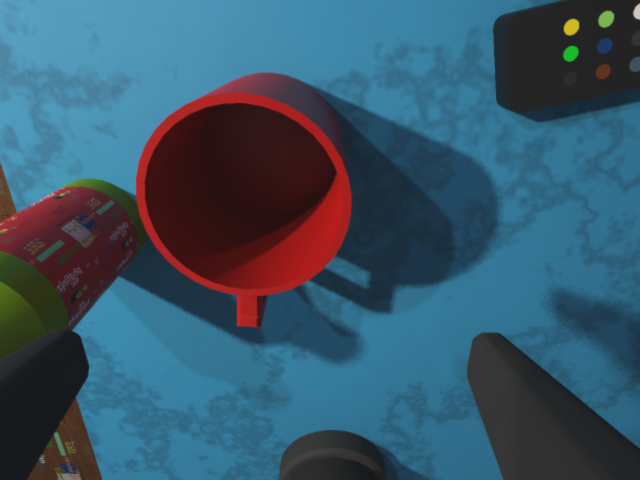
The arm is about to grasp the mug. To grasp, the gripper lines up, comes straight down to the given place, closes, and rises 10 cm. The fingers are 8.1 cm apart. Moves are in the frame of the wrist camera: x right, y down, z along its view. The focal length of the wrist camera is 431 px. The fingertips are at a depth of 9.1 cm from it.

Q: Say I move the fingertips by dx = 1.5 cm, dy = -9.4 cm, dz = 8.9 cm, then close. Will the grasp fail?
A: Yes

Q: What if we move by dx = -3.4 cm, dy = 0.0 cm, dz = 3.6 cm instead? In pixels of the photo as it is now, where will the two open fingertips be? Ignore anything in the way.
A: [36, 319] and [310, 321]

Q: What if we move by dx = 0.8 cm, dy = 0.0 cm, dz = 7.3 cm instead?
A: [210, 302] and [424, 303]
